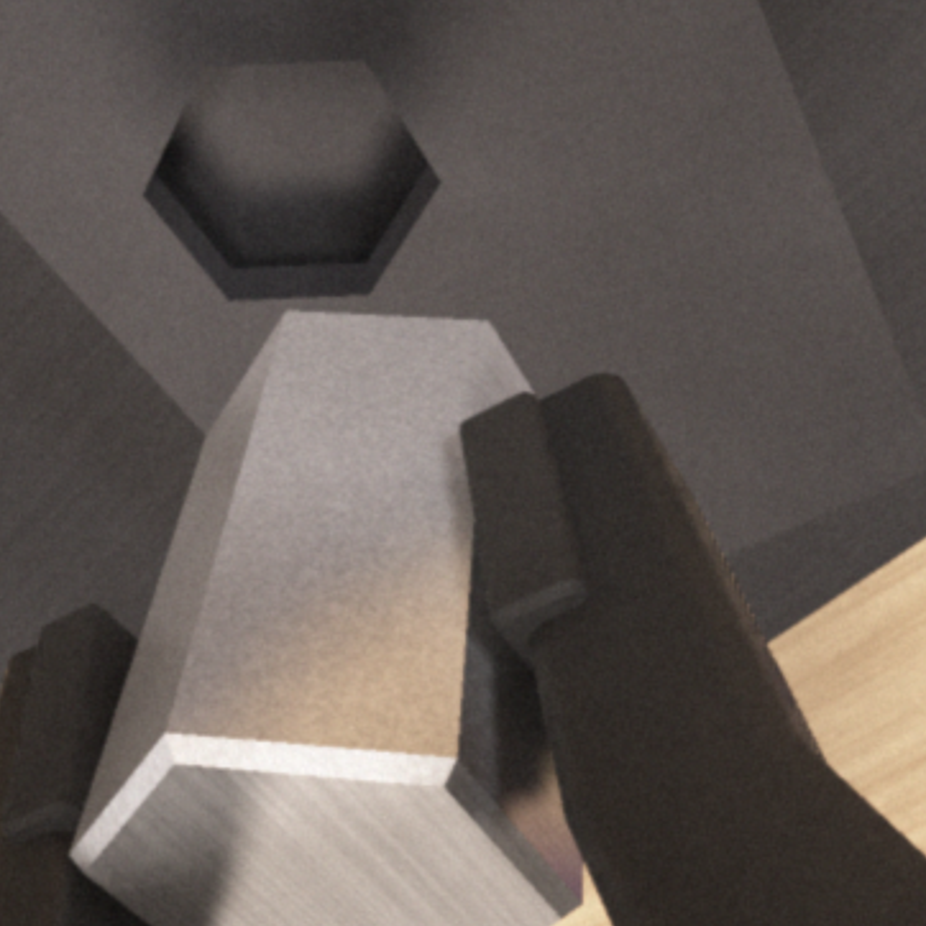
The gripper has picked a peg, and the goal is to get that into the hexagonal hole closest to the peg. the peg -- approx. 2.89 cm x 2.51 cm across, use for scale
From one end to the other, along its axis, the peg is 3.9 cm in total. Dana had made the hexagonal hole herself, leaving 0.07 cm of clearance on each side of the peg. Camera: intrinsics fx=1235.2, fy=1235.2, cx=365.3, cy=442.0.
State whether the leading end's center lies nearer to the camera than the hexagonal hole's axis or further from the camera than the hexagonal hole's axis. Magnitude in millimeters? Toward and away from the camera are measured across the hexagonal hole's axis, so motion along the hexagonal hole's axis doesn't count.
Further, 1.5 mm
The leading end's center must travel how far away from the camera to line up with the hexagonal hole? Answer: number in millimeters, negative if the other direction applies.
-1.5
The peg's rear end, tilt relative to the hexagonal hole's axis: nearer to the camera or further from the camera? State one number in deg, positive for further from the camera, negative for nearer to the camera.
1
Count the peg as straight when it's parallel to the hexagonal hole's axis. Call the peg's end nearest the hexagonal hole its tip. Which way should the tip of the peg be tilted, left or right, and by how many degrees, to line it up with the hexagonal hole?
Left, 10 degrees
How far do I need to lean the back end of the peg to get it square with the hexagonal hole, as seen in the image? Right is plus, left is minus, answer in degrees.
10°
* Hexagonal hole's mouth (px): x=292, y=188
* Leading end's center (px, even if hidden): x=389, y=439
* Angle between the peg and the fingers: 10°
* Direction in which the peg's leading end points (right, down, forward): [0.12, -0.65, 0.75]
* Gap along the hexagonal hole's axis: 38.9 mm
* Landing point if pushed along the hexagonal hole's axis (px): x=365, y=198
